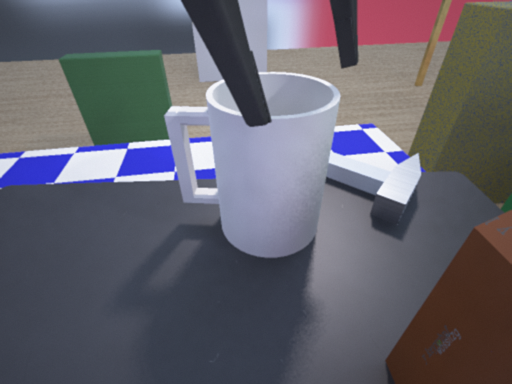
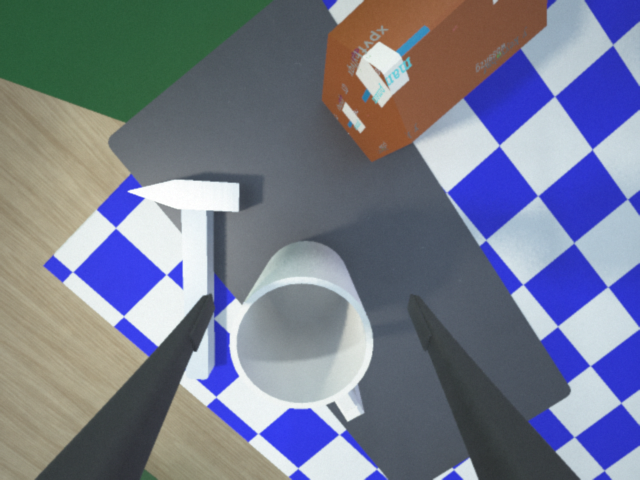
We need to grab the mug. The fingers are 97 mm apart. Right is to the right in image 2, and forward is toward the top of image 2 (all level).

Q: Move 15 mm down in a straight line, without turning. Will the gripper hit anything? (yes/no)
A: no
